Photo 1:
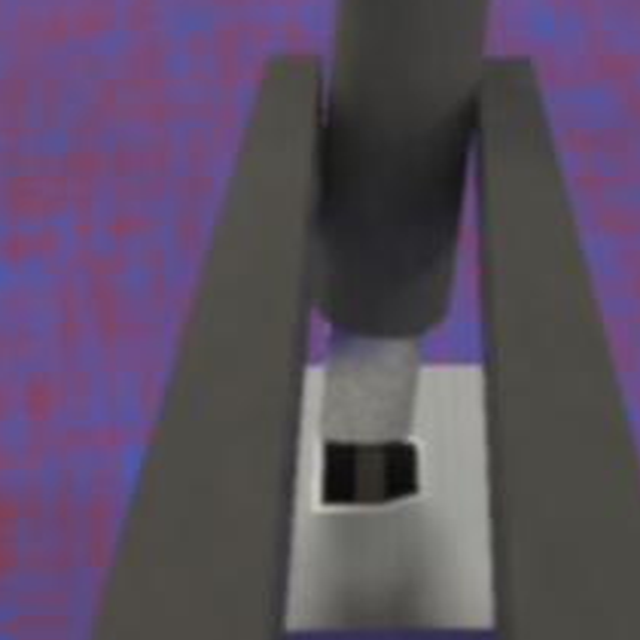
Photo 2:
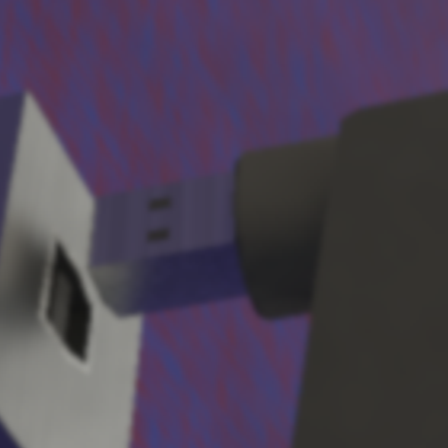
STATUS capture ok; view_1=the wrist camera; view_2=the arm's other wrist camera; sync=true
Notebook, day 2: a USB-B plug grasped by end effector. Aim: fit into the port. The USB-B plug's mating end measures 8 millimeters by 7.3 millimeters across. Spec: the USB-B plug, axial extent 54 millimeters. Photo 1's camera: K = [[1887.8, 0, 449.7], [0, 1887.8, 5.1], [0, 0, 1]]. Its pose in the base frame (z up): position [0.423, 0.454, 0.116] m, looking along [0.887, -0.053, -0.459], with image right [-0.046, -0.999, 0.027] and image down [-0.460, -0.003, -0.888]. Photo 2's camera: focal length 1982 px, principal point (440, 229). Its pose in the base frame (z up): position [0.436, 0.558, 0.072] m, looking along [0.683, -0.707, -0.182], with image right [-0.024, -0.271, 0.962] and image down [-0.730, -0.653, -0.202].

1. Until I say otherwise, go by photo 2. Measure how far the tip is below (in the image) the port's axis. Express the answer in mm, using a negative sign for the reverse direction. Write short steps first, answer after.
Tip at (103, 263), port at (70, 306)
Gap along the axis ≈ 2.6 mm
Pushed straight in, it lands at (72, 270)
Its miss has a component of 34.7 px toward the top of the picture
Scale that way ≈ 12.6 px/mm
Offset = 34.7 / 12.6 = 2.8 mm
Answer: -2.8
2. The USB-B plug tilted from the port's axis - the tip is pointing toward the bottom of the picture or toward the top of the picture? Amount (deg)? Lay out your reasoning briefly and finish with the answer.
Tip at (103, 263)
10 mm back along its center line: (225, 241)
If it were straight, that would be at (221, 238)
The difference has a component of 3.7 px toward the bottom of the picture
At about 12.67 px/mm, that's 3.7 / 12.67 = 0.3 mm
Its back end leans asin(0.3 / 10) = 2° that way, so its tip points toward the top of the picture
Answer: 2° up
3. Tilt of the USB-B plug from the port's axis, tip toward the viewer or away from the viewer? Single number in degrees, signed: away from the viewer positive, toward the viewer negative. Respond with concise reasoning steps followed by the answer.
If it were straight, the USB-B plug would be seen about 70° from end-on
It's seen about 75° from end-on
Its back end leans 75 - 70 = 5° away from the viewer, so its tip points toward the viewer
Answer: -5
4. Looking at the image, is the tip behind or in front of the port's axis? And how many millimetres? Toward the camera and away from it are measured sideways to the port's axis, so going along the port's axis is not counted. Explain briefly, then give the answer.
Photo 2: tip at (103, 263), port at (70, 306)
Photo 1: tip at (365, 414), port at (369, 469)
Let g be the gap along the axis, d the offset away from photo 2's camera, and s the offset downward in photo 2
s ≈ -2.8 mm
In photo 2 it looks 3.2 mm out along the axis: 0.93 g + 0.36 d = 3.2
In photo 1 it looks -0.4 mm across the axis (right is positive): 0.7 d + 0.71 s = -0.4
Solving: g = 2.6 mm, d = 2.3 mm
Answer: 2.3 mm behind
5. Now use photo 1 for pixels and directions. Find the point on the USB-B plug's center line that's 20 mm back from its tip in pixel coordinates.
(389, 199)
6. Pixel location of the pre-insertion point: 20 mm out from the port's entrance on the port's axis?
(371, 260)
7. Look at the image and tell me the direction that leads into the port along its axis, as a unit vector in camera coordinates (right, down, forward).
[-0.03, 0.89, 0.46]
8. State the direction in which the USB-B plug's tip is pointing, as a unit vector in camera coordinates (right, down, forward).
[-0.11, 0.90, 0.41]
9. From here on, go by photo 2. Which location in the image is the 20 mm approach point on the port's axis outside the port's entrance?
(311, 255)
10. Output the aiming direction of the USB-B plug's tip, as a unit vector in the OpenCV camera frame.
[-0.98, 0.18, 0.09]
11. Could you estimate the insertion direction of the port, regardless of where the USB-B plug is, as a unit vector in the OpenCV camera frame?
[-0.96, 0.20, 0.18]
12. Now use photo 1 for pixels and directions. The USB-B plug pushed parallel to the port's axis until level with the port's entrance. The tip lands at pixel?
(365, 439)
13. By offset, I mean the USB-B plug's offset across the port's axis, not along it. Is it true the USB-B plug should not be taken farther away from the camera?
Yes
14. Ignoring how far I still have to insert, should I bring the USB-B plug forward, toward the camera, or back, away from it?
I should bring it forward.
